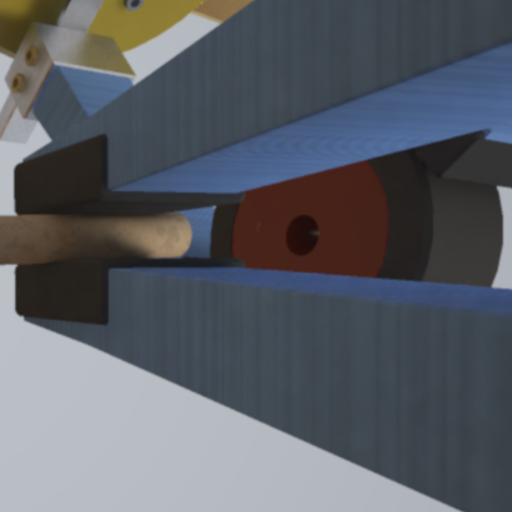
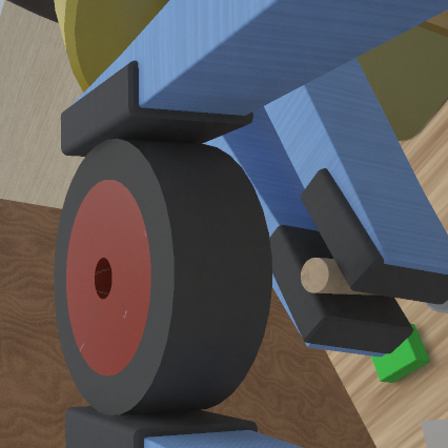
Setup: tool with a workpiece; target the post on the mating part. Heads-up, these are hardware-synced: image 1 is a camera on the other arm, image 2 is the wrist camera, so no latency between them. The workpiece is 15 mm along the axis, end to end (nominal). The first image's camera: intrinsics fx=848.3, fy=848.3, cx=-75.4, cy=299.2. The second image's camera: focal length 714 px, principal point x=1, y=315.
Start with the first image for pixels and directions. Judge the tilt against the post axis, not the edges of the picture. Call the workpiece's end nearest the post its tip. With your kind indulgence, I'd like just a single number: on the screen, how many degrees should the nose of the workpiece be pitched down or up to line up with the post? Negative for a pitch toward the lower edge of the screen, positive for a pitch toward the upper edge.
-6°
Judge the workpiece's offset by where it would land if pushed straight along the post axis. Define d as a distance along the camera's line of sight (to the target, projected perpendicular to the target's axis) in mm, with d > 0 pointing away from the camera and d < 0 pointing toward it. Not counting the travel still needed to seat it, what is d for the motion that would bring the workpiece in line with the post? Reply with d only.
-1.4
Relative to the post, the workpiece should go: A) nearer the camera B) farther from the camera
A
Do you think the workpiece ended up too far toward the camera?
No
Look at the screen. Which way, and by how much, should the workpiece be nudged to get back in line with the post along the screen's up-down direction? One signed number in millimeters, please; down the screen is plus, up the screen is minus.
-0.7 mm
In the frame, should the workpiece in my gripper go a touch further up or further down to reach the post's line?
up
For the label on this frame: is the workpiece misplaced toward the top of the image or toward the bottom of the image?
Bottom
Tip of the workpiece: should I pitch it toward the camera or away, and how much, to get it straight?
Toward, 3°
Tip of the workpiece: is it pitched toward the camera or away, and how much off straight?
Away, 3°
